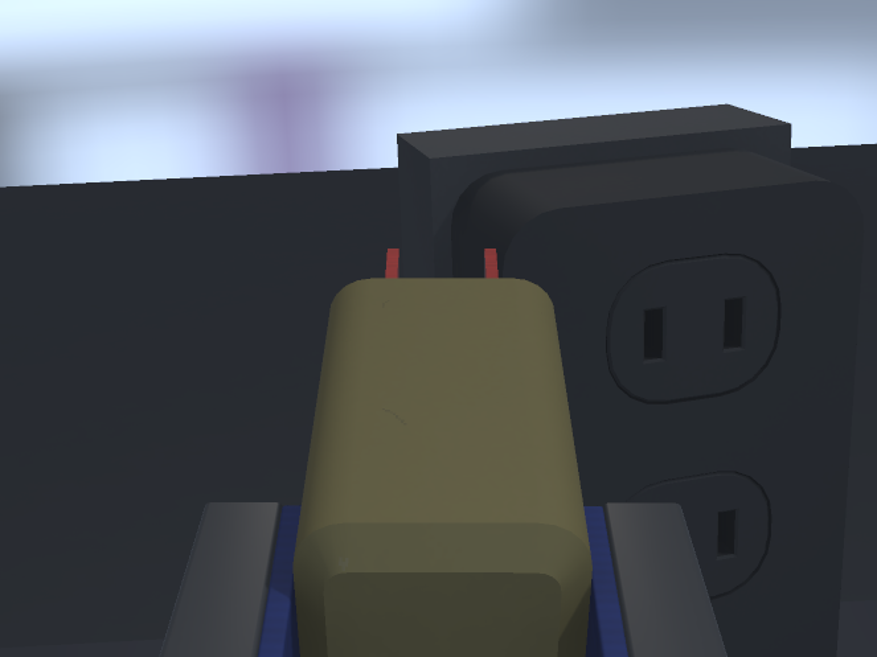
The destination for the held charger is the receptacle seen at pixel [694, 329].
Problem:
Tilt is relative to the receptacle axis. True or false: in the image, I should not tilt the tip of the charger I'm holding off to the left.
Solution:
False
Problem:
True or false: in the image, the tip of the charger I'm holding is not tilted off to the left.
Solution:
True
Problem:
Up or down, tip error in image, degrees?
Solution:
Up 14°
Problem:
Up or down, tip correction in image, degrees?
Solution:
Down 14°
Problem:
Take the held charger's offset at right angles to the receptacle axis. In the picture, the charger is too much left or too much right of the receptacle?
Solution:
Too much left
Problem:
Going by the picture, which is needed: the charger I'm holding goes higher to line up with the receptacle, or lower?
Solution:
lower
